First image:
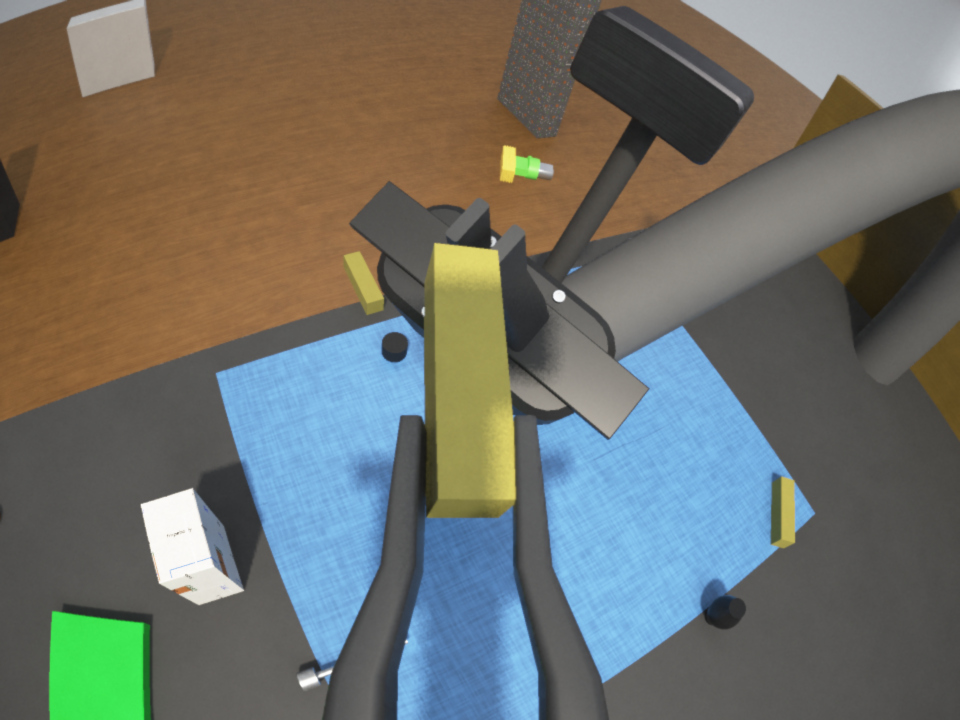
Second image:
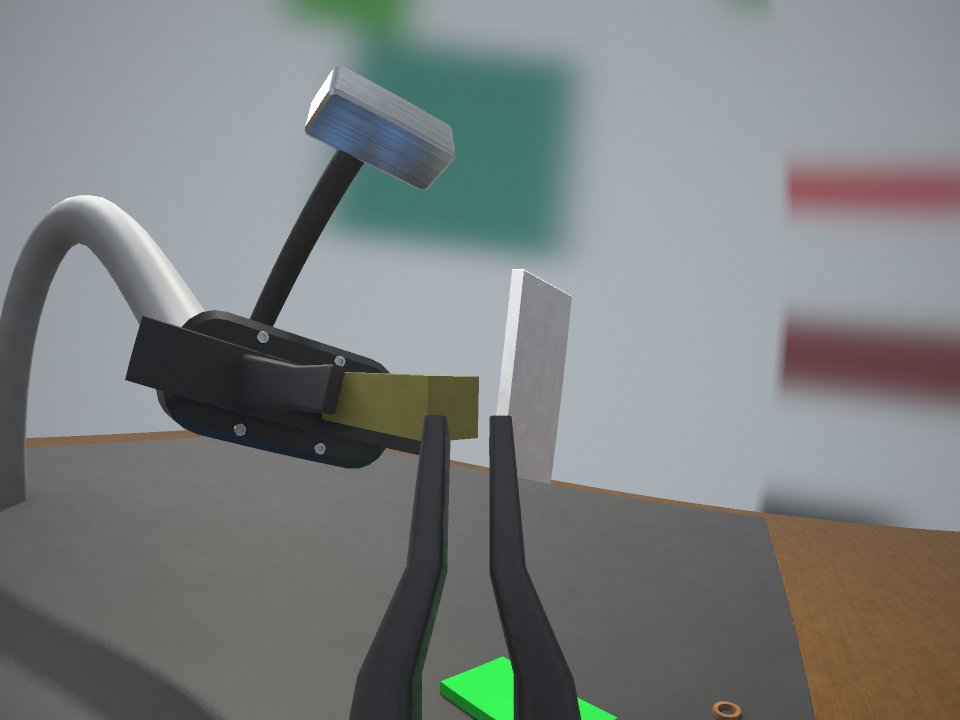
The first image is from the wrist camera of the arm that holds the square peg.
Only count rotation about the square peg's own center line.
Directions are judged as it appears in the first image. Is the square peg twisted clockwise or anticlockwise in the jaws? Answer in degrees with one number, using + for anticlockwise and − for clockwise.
-14.3

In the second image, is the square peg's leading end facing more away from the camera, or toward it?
toward

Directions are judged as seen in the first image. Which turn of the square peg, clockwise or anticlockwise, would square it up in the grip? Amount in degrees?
14.3° anticlockwise

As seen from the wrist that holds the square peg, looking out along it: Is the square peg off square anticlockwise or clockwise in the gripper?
clockwise
